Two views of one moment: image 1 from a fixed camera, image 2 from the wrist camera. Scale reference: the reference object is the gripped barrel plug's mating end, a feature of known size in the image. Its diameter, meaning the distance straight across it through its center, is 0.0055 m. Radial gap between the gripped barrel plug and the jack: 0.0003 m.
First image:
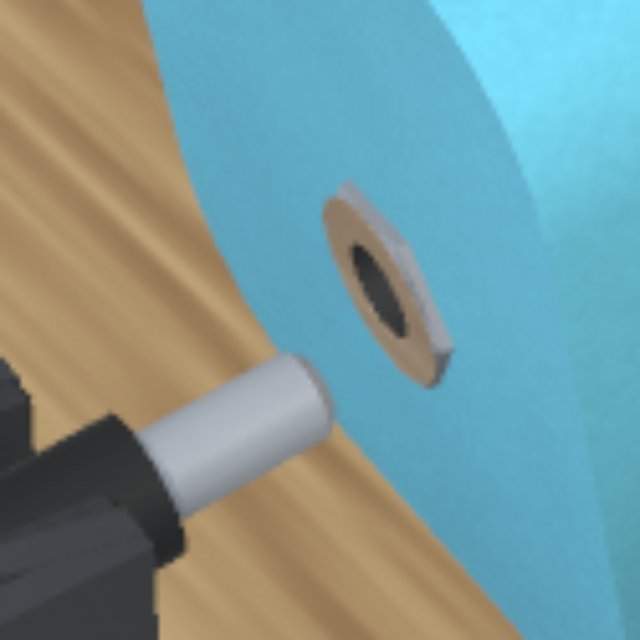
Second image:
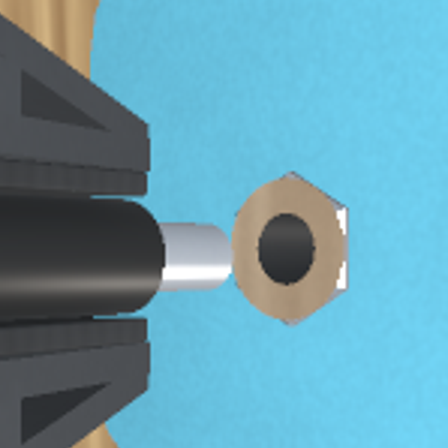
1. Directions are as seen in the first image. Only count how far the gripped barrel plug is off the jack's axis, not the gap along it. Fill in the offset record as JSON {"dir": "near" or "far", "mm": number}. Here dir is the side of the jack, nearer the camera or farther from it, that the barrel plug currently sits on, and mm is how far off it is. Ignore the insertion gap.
{"dir": "far", "mm": 2.3}
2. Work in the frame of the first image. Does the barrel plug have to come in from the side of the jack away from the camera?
Yes
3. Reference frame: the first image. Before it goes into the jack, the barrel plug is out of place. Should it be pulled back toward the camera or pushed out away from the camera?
Pulled back
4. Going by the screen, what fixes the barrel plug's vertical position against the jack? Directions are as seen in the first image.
Bring it higher
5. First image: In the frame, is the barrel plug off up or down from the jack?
down
